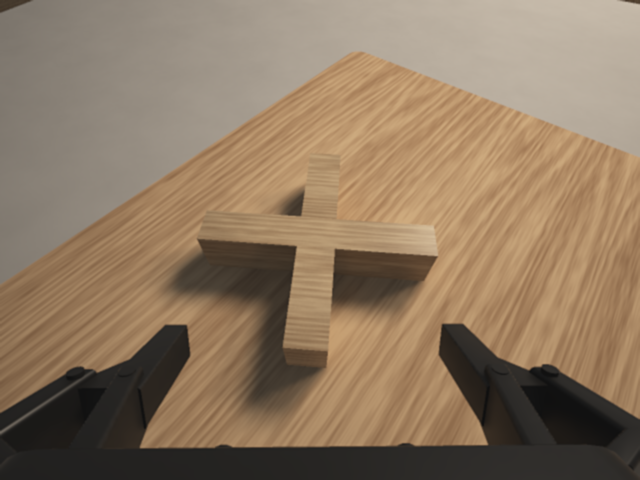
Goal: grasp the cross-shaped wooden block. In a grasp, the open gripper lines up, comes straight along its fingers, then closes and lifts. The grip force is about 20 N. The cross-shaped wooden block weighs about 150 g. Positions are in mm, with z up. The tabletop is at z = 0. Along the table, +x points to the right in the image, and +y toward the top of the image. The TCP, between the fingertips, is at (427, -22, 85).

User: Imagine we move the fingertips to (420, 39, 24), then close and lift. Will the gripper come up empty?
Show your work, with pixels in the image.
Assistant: Open fingertips: (227, 278) and (380, 278)
Their height above the table: 24 mm
Way in: clear.
The fingers overlap it by 25 mm from their tips.
Width at the pads: 27 mm
Once gripped, the pads press on it head-on.
Weight: about 150 g
Center of mass: (317, 246)
The pads can hold that.
Answer: No.
